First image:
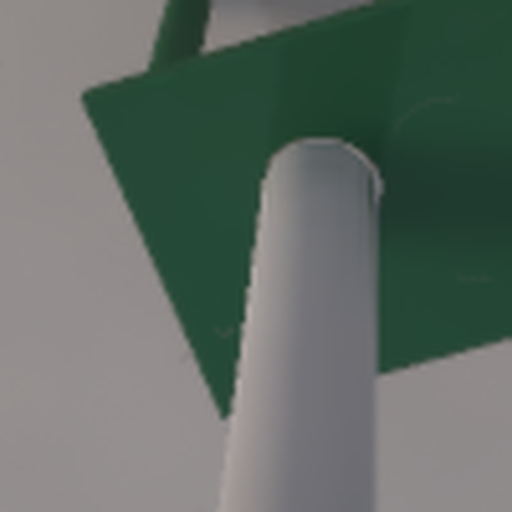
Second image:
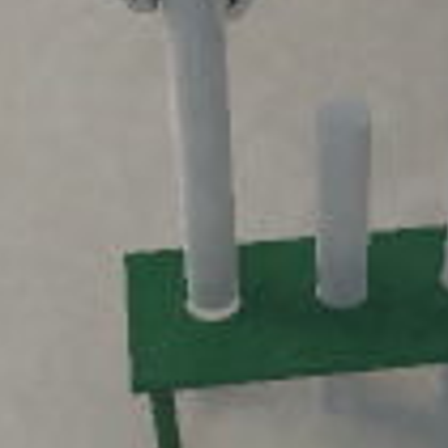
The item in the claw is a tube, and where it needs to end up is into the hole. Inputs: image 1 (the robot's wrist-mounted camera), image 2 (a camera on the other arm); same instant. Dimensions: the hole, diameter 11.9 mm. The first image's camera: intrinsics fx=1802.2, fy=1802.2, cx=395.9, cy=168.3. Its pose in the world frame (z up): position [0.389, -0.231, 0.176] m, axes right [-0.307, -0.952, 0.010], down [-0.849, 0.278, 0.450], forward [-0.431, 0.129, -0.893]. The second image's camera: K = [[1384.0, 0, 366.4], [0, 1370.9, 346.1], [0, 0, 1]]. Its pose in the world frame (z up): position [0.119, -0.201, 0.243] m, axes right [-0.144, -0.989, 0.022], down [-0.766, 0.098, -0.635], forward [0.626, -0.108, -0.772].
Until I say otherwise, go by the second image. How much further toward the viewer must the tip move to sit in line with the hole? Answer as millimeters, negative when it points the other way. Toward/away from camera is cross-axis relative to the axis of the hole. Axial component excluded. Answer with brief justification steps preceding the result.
The second image: tip at (213,294), hole at (212,299)
The first image: tip at (319,187), hole at (320,193)
Let g be the gap along the axis, d the offset away from the second image's camera, and s the offset to the right in the second image
s ≈ 0.3 mm
In the second image it looks 0.9 mm out along the axis: 0.66 g + 0.75 d = 0.9
In the first image it looks -0.6 mm out along the axis: 0.46 g - 0.82 d - 0.33 s = -0.6
Solving: g = 0.4 mm, d = 0.8 mm
Answer: 0.8
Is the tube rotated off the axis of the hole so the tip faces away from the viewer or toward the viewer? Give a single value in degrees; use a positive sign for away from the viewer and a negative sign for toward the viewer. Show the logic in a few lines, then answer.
Tip at (213,294)
50 mm back along its center line: (200,105)
If it were straight, that would be at (196,115)
The difference has a component of 9.6 px away from the viewer
At about 3.56 px/mm, that's 9.6 / 3.56 = 2.7 mm
Its rear end leans asin(2.7 / 50) = 3° that way, so its tip points toward the viewer
Answer: -3
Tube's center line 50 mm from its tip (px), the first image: (299,479)
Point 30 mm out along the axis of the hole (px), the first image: (309,365)
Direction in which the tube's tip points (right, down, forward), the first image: [-0.01, -0.40, 0.92]
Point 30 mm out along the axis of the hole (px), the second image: (202,198)
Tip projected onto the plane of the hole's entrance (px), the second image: (213,296)
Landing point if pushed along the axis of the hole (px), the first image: (319,185)
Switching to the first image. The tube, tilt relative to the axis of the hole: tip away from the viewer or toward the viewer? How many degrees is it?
Away, 3 deg
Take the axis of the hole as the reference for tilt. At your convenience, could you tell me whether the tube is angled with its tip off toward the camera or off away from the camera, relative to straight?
Away
